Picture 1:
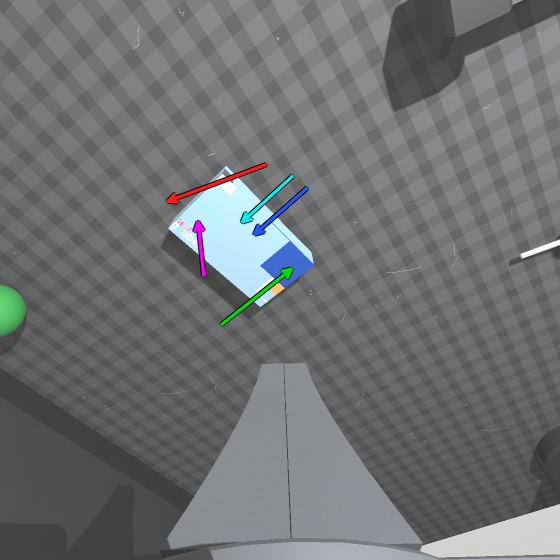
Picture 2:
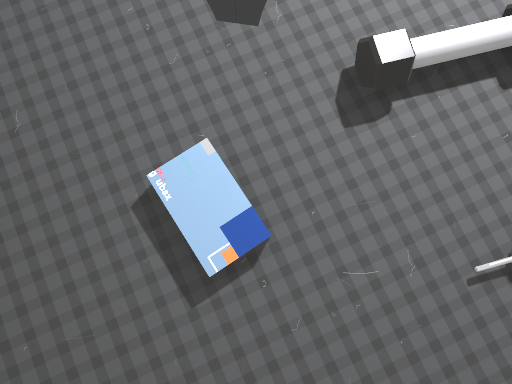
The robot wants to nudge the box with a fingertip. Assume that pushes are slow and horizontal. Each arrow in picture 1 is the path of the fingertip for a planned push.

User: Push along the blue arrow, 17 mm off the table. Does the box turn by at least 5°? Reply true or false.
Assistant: false

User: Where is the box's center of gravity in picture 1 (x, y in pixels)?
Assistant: (244, 241)
